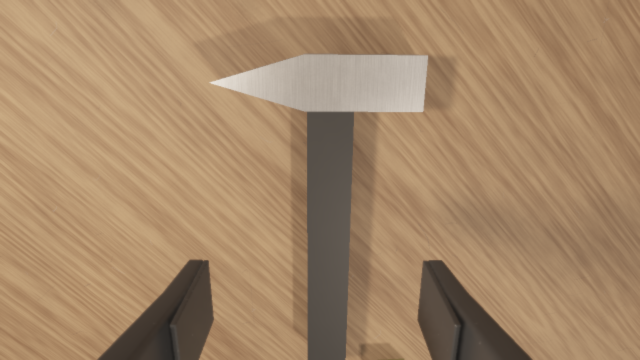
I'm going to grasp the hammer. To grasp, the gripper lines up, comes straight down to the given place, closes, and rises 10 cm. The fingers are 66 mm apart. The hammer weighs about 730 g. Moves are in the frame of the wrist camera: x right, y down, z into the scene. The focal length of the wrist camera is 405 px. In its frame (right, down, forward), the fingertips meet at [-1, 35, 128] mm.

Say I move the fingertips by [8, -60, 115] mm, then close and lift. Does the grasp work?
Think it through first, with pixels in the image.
Open fingertips: [275, 138] and [385, 138]
Their height above the table: 18 mm
Way in: clear.
The fingers overlap it by 5 mm from their tips.
Width at the pads: 26 mm
Once gripped, the pads press on it head-on.
Weight: about 730 g
Center of mass: [336, 98], 23 mm horizontally from the middle of where it's gripped
The pads can hold that.
Answer: Yes.

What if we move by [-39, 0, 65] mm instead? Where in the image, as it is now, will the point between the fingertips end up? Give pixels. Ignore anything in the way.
[235, 253]

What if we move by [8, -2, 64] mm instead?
[333, 250]

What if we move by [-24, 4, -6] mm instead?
[236, 308]

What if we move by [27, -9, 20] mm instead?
[391, 251]
